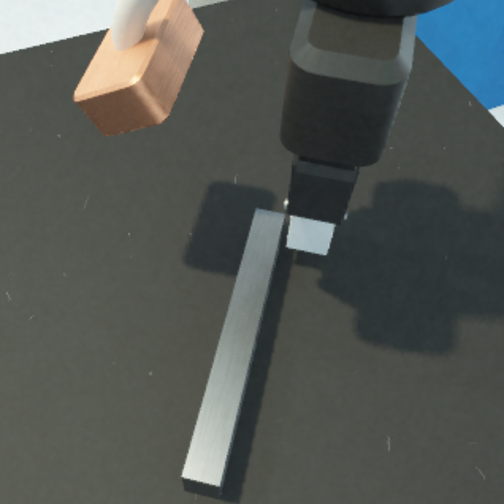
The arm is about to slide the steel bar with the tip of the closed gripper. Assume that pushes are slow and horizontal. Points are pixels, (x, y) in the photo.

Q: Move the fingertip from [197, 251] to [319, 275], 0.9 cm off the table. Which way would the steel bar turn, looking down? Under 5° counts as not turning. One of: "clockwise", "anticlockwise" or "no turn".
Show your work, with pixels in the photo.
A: In the photo, it goes mostly right.
The center of mass is at [239, 339].
The push's line passes above the center of mass.
Pushing right, above the center of mass, turns it clockwise.
Answer: clockwise
